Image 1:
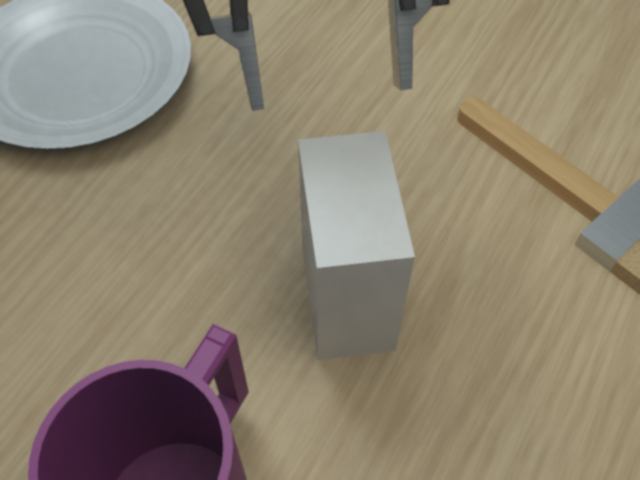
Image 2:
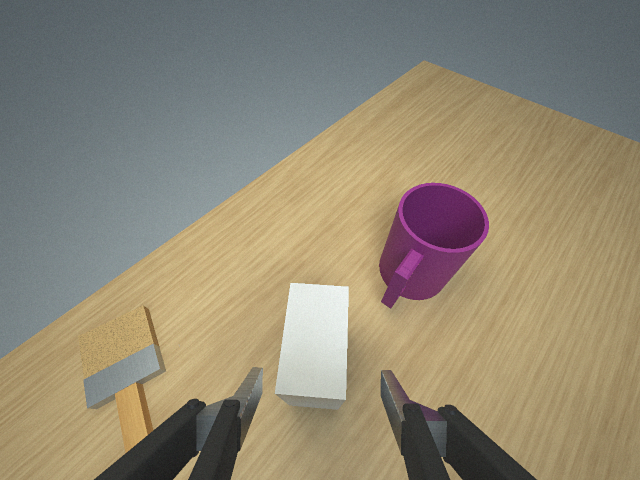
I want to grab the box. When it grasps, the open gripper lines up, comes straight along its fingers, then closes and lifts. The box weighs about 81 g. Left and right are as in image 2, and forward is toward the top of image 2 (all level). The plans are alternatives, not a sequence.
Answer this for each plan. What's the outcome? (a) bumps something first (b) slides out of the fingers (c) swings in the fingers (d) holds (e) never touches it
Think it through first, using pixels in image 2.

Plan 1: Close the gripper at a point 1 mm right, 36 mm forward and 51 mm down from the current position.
Open fingertips: (280, 337) and (364, 339)
Their height above the table: 81 mm
Way in: clear.
The fingers overlap it by 27 mm from their tips.
Width at the pads: 44 mm
Once gripped, the pads press on it head-on.
Weight: about 81 g
Center of mass: (316, 351)
The pads can hold that.
Answer: d

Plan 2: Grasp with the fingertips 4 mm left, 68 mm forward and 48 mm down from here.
Open fingertips: (277, 294) and (355, 296)
Their height above the table: 83 mm
Way in: clear.
The fingers overlap it by 24 mm from their tips.
Width at the pads: 44 mm
Once gripped, the pads press on it head-on.
Weight: about 81 g
Center of mass: (316, 351)
The pads can hold that.
Answer: d

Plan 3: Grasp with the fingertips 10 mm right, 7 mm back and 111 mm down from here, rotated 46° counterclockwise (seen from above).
Open fingertips: (306, 441) and (358, 380)
Their height above the table: 20 mm
Way in: clear.
The fingers overlap it by 14 mm from their tips.
They meet a corner or a slope.
That's too steep for friction to hold.
Answer: b

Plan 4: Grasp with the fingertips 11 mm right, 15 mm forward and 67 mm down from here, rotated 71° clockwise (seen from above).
Open fingertips: (323, 332) and (351, 418)
Their height above the table: 65 mm
Way in: a finger hits the box at (284, 331).
Answer: a

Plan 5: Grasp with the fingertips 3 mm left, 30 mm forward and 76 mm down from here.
Open fingertips: (278, 353) and (355, 354)
Their height above the table: 55 mm
Way in: clear.
The fingers overlap it by 56 mm from their tips.
Width at the pads: 44 mm
Once gripped, the pads press on it head-on.
Weight: about 81 g
Center of mass: (316, 351)
The pads can hold that.
Answer: d

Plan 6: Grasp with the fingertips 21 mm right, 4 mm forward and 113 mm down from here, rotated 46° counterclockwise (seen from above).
Open fingertips: (320, 424) and (369, 367)
Their height above the table: 19 mm
Way in: clear.
The fingers overlap it by 13 mm from their tips.
They meet a corner or a slope.
That's too steep for friction to hold.
Answer: b
